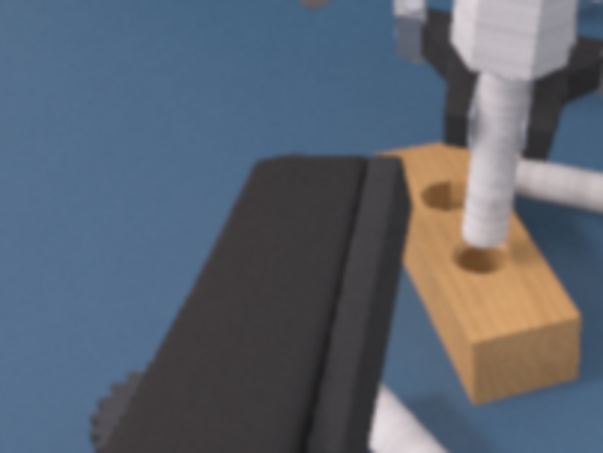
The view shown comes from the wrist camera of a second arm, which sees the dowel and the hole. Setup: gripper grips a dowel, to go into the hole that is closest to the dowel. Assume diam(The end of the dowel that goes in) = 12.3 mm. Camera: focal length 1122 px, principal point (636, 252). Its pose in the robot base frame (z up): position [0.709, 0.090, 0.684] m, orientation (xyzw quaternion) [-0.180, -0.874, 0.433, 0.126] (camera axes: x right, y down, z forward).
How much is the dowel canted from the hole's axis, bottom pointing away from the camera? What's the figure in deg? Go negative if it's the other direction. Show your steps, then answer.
If it were straight, the dowel would be seen about 54° from end-on
It's seen about 54° from end-on
Its tail end leans 54 - 54 = 0°
Final answer: 0
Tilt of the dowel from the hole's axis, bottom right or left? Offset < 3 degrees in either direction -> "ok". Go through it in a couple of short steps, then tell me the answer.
Bottom at (485, 234)
50 mm back along its center line: (506, 74)
If it were straight, that would be at (481, 72)
The difference has a component of 24.1 px right
At about 4.02 px/mm, that's 24.1 / 4.02 = 6.0 mm
Its tail end leans asin(6.0 / 50) = 7° that way, so its bottom points left
Final answer: Left
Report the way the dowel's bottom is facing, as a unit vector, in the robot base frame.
[0.11, -0.05, -0.99]
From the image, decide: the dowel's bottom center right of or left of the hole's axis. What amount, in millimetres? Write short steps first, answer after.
Bottom at (485, 234), hole at (482, 255)
Gap along the axis ≈ 8.4 mm
Pushed straight in, it lands at (485, 258)
Its miss has a component of 3.1 px right
Scale that way ≈ 3.58 px/mm
Offset = 3.1 / 3.58 = 0.9 mm
Final answer: Right, 0.9 mm
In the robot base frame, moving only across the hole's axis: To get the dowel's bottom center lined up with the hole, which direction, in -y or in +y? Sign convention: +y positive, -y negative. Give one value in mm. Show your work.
Move right ≈ -0.9 mm, along [-0.95, 0.31, 0.00]
Move away from the camera ≈ 1.4 mm, along [-0.31, -0.95, 0.00]
y: -0.9 × 0.31 + 1.4 × -0.95 = -1.6 mm
Final answer: -1.6
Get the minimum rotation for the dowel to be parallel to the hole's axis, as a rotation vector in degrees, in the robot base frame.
[3, 6, 0]
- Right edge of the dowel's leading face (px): (507, 235)
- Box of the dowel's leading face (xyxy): [462, 221, 507, 247]
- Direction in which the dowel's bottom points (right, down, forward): [-0.18, 0.79, 0.58]
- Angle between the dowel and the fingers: 67 degrees
